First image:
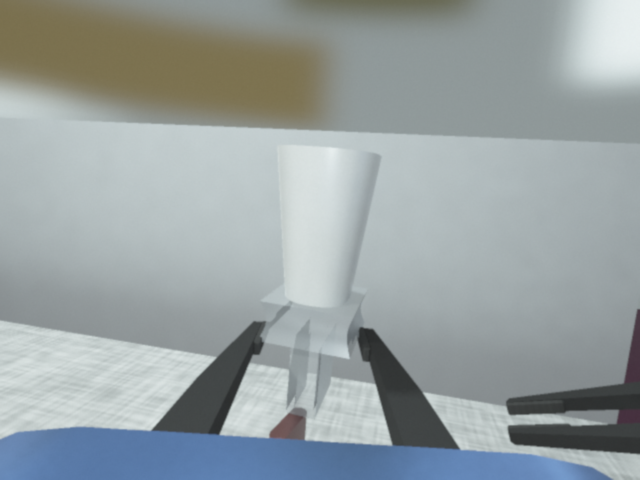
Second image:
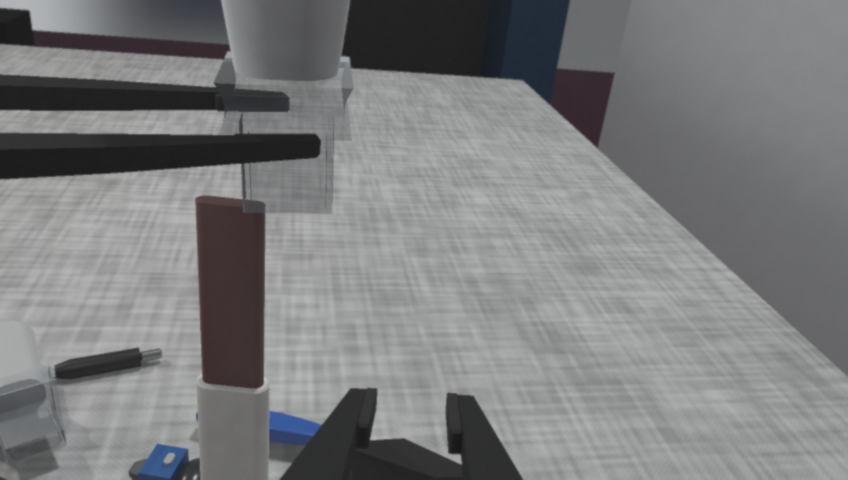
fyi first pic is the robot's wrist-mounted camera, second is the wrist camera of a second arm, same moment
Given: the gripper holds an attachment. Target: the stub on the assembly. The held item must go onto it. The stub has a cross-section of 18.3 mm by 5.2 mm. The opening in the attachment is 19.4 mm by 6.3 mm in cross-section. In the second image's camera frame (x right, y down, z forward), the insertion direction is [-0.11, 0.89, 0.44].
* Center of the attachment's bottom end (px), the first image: x=309, y=397
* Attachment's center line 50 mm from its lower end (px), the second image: x=286, y=9
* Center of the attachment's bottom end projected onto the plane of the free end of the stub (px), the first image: x=309, y=399
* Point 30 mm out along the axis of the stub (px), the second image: x=228, y=89
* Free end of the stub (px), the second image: x=230, y=202
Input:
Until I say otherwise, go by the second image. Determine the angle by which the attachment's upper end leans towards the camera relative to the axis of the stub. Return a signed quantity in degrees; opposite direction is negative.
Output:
+1.3
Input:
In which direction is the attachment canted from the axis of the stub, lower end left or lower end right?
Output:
Right
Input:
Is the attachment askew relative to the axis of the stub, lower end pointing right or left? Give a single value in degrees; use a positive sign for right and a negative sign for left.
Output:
+2.0
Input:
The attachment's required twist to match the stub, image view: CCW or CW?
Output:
CW
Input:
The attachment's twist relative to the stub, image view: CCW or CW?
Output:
CCW
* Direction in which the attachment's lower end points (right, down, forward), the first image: [-0.09, 0.98, 0.17]
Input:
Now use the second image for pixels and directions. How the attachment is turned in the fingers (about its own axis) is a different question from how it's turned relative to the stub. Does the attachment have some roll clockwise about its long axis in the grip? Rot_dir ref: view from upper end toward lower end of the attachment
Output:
Yes
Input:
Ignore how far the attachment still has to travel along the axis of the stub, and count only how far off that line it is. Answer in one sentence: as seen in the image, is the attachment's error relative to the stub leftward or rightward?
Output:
Its error is rightward.
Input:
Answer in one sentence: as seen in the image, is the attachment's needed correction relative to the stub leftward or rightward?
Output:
Its needed correction is leftward.
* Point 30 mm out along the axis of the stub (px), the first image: x=295, y=327
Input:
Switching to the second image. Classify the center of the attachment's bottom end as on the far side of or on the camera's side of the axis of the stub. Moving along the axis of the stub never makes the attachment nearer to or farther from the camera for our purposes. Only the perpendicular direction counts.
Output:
Camera's side
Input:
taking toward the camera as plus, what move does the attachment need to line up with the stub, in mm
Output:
-3.2 mm
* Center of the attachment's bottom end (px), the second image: x=288, y=205
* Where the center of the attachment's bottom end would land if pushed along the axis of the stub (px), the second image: x=288, y=208
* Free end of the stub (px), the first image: x=289, y=422
